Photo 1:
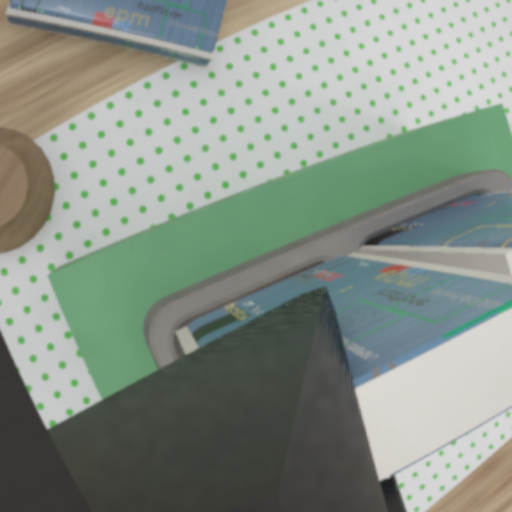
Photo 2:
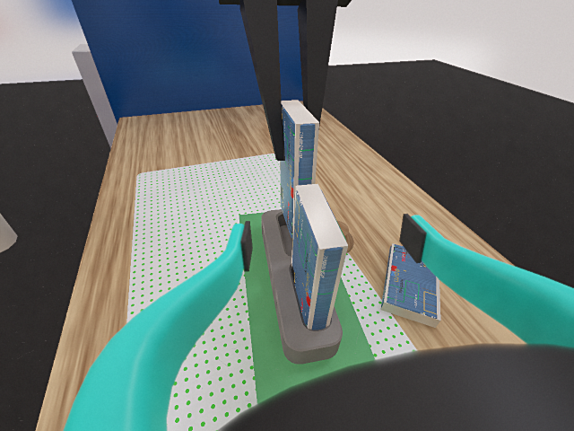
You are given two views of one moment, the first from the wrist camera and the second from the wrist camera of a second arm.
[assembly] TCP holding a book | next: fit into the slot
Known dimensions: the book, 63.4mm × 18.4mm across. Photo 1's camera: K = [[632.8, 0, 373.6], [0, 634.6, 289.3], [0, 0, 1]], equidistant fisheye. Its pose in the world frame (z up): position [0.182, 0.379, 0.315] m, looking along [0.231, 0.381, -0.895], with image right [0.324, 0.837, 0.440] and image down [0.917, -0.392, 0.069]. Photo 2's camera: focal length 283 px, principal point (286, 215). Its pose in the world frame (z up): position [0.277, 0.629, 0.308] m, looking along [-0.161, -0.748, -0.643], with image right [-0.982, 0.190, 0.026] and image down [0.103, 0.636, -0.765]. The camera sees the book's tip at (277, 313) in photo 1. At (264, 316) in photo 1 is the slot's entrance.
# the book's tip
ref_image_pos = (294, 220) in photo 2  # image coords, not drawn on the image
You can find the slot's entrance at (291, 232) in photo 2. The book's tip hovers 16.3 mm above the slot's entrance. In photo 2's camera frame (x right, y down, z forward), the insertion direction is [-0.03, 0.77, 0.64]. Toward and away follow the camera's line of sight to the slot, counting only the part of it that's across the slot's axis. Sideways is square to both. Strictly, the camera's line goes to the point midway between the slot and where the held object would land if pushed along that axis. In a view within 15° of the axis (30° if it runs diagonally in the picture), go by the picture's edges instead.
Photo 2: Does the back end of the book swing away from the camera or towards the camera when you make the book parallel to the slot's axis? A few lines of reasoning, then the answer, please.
If it were straight, the book would be seen about 49° from end-on
It's seen about 53° from end-on
Its back end leans 53 - 49 = 4° away from the camera, so its tip points towards the camera
Answer: Towards
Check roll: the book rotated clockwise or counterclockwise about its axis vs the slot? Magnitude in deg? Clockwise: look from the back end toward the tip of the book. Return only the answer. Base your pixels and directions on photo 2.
Counterclockwise, 1 degree
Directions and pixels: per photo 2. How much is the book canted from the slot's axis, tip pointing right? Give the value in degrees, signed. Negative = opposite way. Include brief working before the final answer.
Tip at (294, 220)
50 mm back along its center line: (295, 174)
If it were straight, that would be at (297, 176)
The difference has a component of 1.4 px left
At about 1.15 px/mm, that's 1.4 / 1.15 = 1.2 mm
Its back end leans asin(1.2 / 50) = 1° that way, so its tip points right
Answer: 1
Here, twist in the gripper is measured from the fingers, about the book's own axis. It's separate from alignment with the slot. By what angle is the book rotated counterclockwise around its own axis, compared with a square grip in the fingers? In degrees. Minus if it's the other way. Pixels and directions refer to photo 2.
1
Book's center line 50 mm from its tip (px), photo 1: (326, 343)
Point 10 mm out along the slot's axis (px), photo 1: (272, 320)
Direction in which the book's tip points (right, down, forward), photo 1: [-0.37, -0.11, 0.92]
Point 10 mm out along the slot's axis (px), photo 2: (291, 224)
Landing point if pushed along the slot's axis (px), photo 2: (293, 232)
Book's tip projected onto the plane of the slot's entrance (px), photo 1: (263, 308)
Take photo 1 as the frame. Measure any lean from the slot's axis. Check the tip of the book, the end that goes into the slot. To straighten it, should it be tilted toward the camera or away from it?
Toward the camera
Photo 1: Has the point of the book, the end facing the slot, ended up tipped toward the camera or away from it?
Away from it
